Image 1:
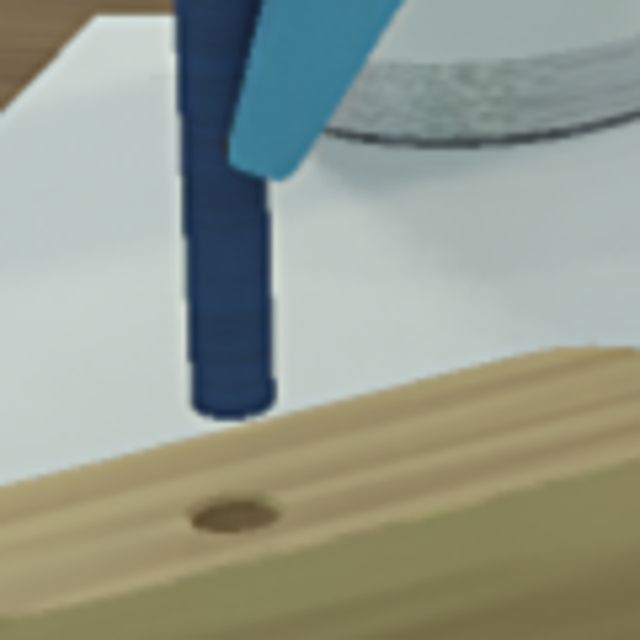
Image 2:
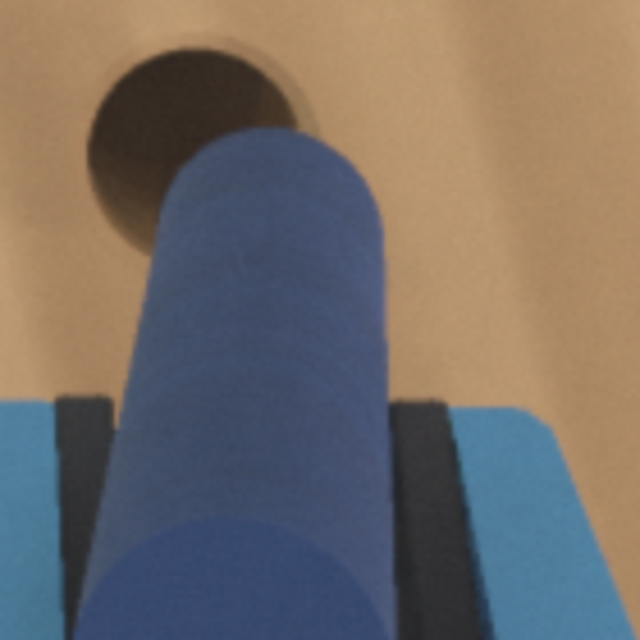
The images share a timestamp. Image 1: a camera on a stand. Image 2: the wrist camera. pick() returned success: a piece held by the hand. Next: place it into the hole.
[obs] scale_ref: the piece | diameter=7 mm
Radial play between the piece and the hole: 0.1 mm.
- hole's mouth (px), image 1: [234, 512]
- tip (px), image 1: [233, 401]
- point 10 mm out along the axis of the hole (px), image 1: [226, 396]
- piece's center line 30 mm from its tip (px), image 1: [220, 50]
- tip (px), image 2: [271, 241]
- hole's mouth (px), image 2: [196, 160]
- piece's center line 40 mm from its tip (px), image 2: [236, 628]
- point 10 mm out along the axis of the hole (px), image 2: [215, 221]
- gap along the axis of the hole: 8.8 mm
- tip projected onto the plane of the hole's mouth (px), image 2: [251, 187]
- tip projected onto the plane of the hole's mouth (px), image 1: [240, 502]

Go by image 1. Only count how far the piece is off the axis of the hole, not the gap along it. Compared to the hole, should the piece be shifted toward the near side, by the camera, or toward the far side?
Toward the near side, 1.9 mm.

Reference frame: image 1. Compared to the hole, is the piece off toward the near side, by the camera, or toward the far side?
Toward the far side, 1.9 mm.

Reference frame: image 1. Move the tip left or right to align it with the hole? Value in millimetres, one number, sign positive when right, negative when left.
-0.5

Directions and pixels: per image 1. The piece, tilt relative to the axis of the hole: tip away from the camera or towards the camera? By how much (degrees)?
away, 5°

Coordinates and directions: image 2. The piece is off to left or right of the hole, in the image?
Right

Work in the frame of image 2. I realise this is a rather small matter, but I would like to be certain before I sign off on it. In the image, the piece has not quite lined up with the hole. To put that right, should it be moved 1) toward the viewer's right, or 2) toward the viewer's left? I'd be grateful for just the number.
2
